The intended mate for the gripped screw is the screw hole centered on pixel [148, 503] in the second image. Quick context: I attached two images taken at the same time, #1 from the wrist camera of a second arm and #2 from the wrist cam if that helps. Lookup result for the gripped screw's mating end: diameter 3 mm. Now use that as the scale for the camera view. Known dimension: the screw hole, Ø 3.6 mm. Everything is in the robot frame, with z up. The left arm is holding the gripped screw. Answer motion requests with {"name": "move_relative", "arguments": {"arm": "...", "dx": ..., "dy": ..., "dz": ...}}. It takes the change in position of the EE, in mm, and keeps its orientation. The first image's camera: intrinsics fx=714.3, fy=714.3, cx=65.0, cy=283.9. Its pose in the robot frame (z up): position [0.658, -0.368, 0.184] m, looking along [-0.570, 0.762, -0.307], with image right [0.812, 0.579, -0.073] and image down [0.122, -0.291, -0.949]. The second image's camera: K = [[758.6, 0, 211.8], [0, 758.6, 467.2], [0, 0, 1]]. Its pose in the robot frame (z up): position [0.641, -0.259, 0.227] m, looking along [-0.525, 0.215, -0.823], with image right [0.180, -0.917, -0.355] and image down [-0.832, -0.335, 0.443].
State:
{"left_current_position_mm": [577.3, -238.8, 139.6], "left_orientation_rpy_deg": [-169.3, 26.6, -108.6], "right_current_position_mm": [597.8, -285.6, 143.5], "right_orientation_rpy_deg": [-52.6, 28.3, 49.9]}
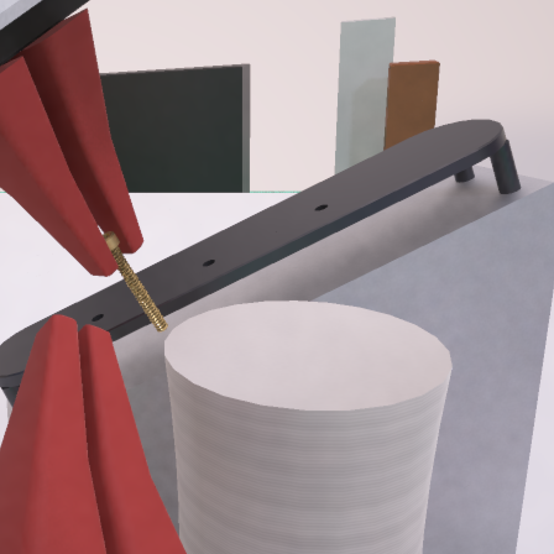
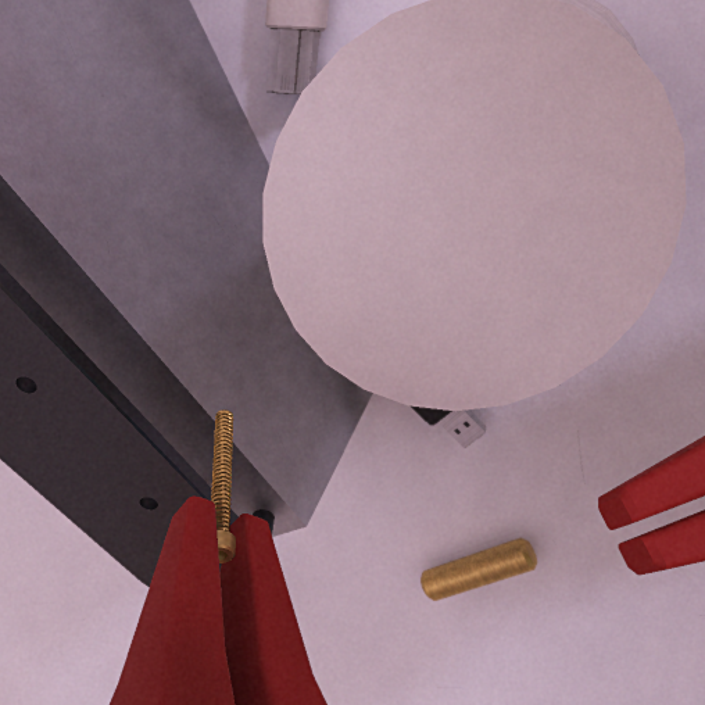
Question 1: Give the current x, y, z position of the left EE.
[577.3, -238.8, 139.6]
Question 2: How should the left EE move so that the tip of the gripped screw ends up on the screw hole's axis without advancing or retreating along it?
{"name": "move_relative", "arguments": {"arm": "left", "dx": -26.7, "dy": 12.0, "dz": -4.7}}
